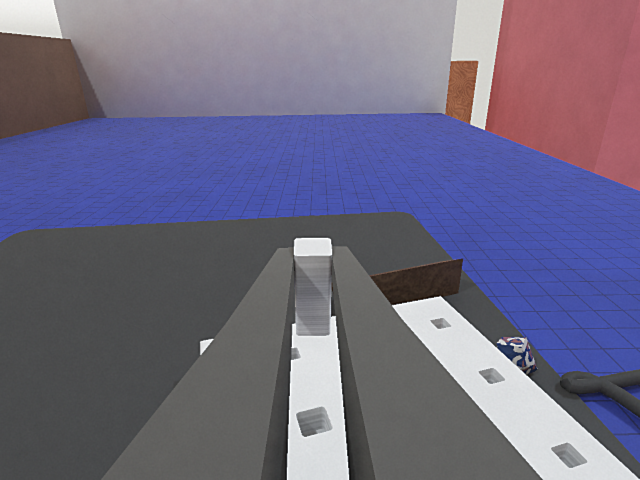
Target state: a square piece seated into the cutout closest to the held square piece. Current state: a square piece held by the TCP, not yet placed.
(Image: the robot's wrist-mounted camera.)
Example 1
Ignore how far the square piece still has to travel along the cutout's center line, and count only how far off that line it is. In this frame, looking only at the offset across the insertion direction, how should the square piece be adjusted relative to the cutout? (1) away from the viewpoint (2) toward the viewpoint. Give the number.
2
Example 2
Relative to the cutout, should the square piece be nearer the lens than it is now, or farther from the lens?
Nearer
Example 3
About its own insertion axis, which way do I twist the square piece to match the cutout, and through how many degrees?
Counterclockwise, through 15 degrees.
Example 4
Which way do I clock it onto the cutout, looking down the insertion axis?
Counterclockwise
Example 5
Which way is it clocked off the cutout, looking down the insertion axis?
Clockwise
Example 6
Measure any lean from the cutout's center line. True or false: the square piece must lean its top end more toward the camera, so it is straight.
False
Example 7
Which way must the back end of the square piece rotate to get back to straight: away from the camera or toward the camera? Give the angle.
Away from the camera, 3°
